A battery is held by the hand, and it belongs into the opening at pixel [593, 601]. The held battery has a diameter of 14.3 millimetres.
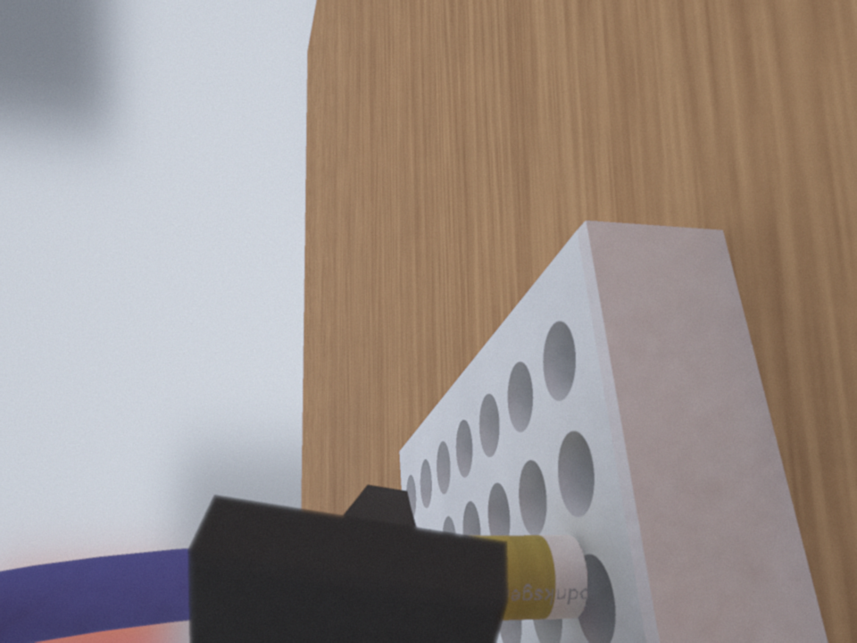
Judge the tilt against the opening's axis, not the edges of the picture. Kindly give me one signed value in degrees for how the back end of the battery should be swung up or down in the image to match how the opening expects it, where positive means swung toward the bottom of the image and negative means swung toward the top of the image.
+2°

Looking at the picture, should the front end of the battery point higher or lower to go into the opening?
higher

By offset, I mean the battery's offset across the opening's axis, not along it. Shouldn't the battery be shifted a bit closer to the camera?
Yes

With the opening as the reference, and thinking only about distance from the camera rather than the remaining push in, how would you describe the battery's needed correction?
Closer to the camera

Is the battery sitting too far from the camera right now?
Yes

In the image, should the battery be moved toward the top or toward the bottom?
Bottom

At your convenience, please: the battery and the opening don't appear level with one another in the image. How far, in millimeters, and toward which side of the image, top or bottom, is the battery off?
Toward the top, 4.3 mm

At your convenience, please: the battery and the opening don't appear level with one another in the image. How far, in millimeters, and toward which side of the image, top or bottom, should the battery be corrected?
Toward the bottom, 4.3 mm
